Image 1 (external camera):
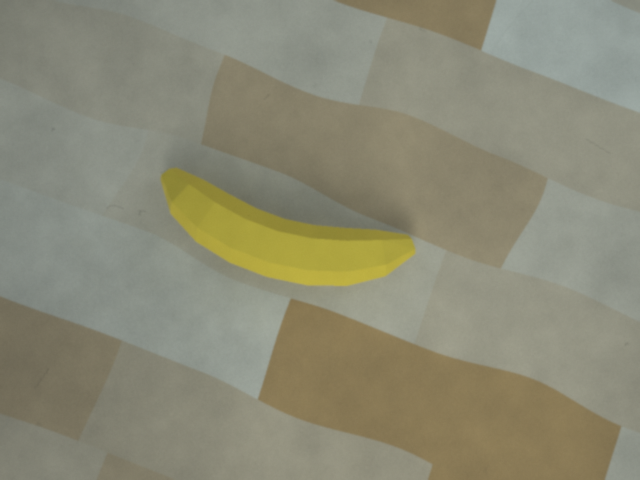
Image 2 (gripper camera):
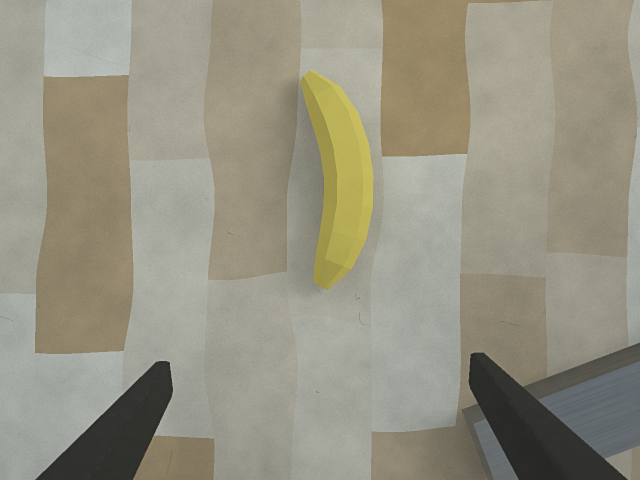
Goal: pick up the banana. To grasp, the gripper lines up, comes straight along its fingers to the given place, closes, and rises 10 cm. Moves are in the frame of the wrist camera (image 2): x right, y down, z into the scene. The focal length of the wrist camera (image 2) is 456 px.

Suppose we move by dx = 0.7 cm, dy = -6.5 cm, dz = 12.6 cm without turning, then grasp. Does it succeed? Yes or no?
Yes

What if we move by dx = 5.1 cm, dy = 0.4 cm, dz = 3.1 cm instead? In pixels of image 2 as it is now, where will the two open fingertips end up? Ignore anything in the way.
[352, 361] and [589, 354]

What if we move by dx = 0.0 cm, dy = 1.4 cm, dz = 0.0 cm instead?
[171, 428] and [469, 420]

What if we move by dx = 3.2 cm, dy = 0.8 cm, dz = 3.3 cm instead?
[296, 370] and [531, 364]

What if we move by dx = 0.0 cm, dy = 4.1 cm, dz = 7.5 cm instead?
[227, 419] and [413, 414]
